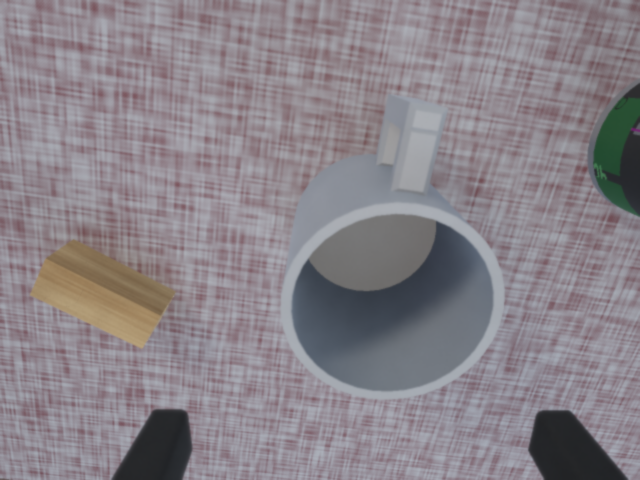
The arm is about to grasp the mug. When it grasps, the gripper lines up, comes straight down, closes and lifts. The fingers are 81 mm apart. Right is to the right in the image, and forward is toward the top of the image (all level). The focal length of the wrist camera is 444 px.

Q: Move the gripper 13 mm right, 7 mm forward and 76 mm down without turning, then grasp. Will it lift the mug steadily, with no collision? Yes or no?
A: Yes
